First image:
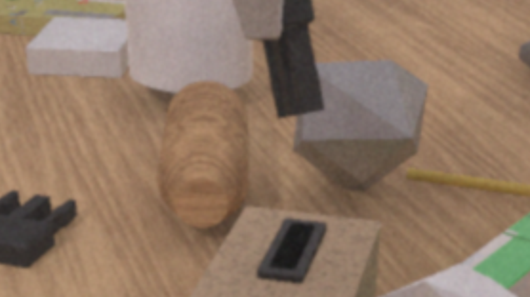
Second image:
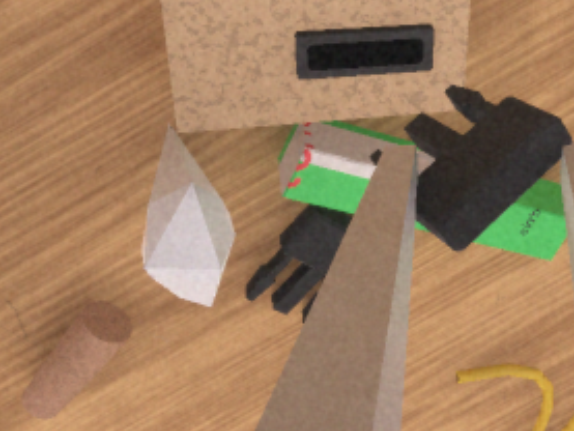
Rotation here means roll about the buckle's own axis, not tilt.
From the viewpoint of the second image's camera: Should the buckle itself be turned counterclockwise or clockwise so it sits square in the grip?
clockwise
